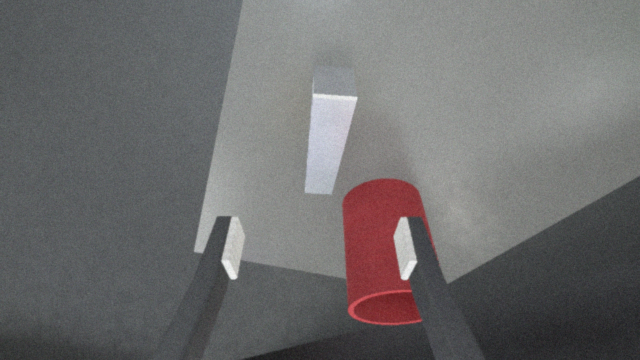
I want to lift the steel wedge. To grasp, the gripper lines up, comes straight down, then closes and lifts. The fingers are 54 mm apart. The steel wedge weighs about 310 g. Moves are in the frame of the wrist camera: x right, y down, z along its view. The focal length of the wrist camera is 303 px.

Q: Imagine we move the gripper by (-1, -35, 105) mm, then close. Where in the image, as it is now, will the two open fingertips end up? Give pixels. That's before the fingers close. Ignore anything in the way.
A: (278, 152) and (356, 152)

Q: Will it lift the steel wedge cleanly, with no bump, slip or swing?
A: Yes
